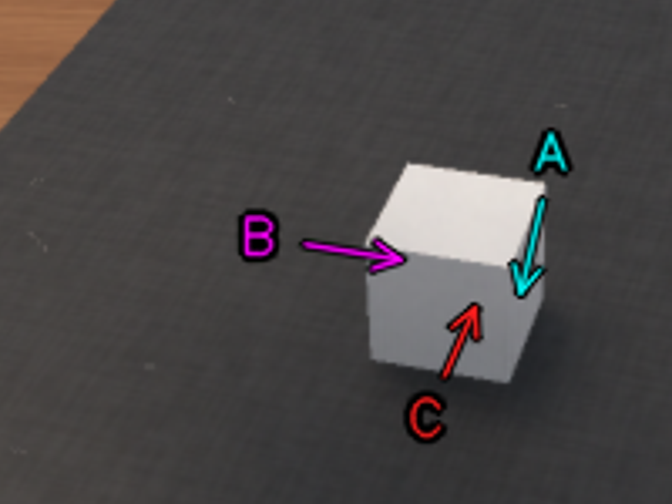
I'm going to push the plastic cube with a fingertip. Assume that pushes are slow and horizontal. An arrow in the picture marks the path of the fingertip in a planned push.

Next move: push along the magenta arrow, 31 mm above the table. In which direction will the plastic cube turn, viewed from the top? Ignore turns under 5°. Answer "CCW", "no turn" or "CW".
CCW
